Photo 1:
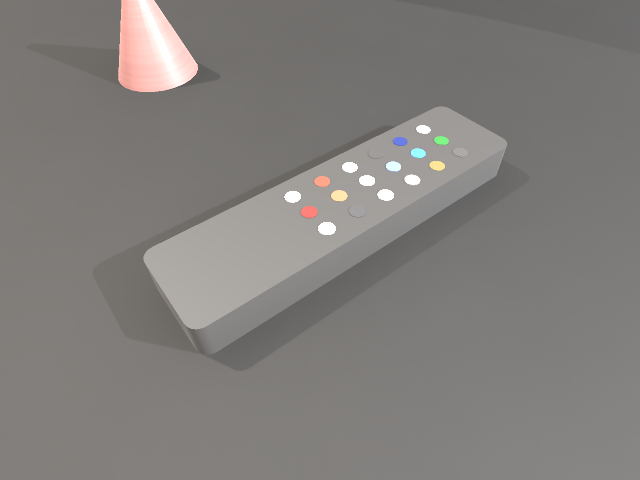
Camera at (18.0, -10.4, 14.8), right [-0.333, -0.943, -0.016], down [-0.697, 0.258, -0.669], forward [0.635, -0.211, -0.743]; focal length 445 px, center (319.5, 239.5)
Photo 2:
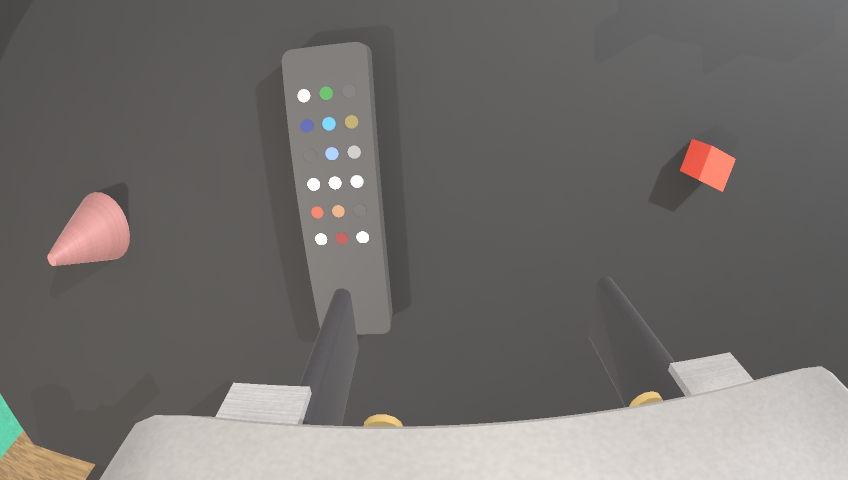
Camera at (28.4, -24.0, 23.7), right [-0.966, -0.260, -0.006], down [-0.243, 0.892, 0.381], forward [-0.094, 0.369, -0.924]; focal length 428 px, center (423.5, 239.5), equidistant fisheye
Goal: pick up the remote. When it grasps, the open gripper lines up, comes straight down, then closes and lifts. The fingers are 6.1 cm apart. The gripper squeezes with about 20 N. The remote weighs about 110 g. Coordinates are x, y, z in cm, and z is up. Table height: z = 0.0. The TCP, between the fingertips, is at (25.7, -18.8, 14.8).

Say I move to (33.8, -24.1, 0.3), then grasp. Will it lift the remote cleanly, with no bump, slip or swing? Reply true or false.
true

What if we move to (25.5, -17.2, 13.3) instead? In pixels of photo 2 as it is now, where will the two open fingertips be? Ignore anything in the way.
(359, 338) and (561, 329)

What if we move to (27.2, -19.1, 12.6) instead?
(318, 261) and (529, 253)

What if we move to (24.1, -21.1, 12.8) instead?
(441, 228) and (646, 221)

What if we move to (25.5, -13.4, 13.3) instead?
(340, 421) and (515, 416)
